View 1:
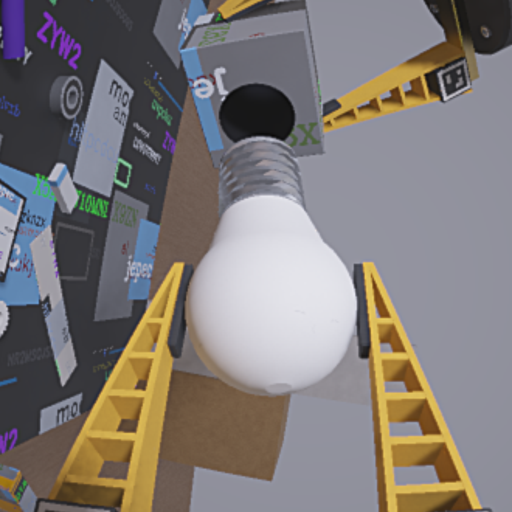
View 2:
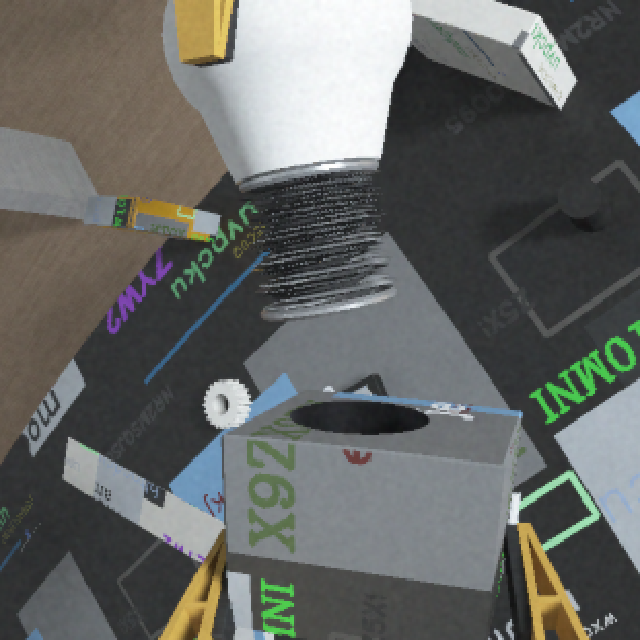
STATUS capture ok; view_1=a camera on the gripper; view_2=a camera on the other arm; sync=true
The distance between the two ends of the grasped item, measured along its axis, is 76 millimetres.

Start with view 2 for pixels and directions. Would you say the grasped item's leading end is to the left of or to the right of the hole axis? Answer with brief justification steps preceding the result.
Leading end at (329, 307), hole at (359, 416)
Gap along the axis ≈ 20.3 mm
Pushed straight in, it lands at (325, 413)
Its miss has a component of 34.1 px left
Scale that way ≈ 5.28 px/mm
Offset = 34.1 / 5.28 = 6.5 mm
Final answer: left
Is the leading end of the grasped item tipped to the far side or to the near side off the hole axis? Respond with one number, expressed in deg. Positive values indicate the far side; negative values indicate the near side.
2
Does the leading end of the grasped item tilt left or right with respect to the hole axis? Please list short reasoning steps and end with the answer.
Leading end at (329, 307)
50 mm back along its center line: (289, 46)
If it were straight, that would be at (346, 44)
The difference has a component of 55.8 px left
At about 5.65 px/mm, that's 55.8 / 5.65 = 9.9 mm
Its tail end leans asin(9.9 / 50) = 11° that way, so its leading end points right
Final answer: right
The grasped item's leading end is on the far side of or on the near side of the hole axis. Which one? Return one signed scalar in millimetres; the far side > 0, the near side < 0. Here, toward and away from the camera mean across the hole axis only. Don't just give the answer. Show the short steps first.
View 2: leading end at (329, 307), hole at (359, 416)
View 1: leading end at (258, 165), hole at (256, 117)
Let g be the gap along the axis, d the offset away from view 2's camera, and s the offset to the right in view 2
s ≈ -6.5 mm
In view 2 it looks 20.0 mm out along the axis: 0.97 g + 0.24 d + 0.01 s = 20.0
In view 1 it looks 2.9 mm across the axis (right is positive): -0.8 d - 0.6 s = 2.9
Solving: g = 20.4 mm, d = 1.2 mm
Final answer: 1.2
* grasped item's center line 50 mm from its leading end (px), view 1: (269, 297)
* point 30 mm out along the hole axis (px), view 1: (249, 165)
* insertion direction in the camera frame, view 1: [0.00, -0.72, 0.69]
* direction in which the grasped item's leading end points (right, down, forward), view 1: [-0.12, -0.82, 0.56]
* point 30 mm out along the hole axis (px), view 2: (367, 257)
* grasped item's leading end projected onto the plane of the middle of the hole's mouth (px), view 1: (262, 133)
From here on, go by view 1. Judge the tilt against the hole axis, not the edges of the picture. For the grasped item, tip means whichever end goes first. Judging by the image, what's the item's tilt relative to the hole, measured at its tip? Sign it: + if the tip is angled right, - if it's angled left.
-8°
